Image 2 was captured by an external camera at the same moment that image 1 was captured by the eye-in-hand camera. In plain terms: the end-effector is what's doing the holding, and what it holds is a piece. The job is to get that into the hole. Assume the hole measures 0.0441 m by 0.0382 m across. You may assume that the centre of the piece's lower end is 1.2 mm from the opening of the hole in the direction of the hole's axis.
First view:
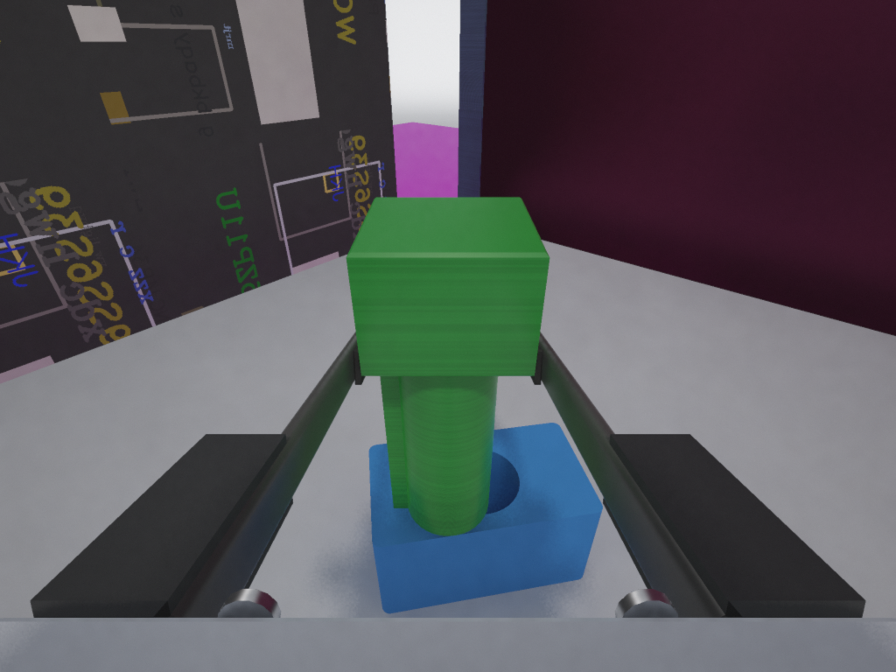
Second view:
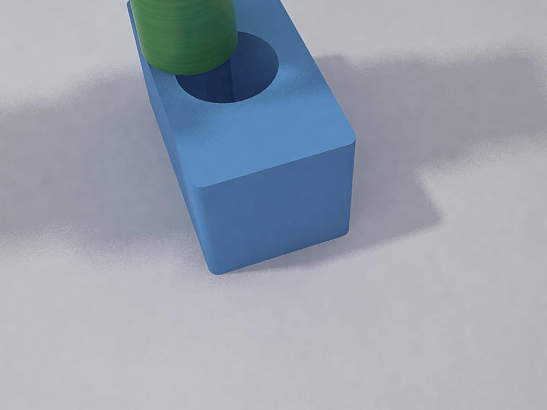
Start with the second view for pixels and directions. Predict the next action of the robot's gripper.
Turn the piece 10° counterclockwise, as seen from its upper end. Shift the piece 12 mm right and 15 mm towards the camera. Then slide it straight in.
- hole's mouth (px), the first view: [479, 479]
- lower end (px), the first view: [447, 499]
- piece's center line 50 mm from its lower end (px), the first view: [447, 417]
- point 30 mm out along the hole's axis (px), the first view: [481, 433]
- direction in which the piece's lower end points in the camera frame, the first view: [0.00, 0.84, 0.54]
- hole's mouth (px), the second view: [226, 65]
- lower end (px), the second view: [189, 40]
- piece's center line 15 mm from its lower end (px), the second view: [184, 8]
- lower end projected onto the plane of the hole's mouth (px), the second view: [189, 43]
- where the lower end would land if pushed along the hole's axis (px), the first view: [447, 500]

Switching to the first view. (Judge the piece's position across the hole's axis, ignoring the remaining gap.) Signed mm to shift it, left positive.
-14 mm

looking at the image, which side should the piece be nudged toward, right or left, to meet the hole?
right
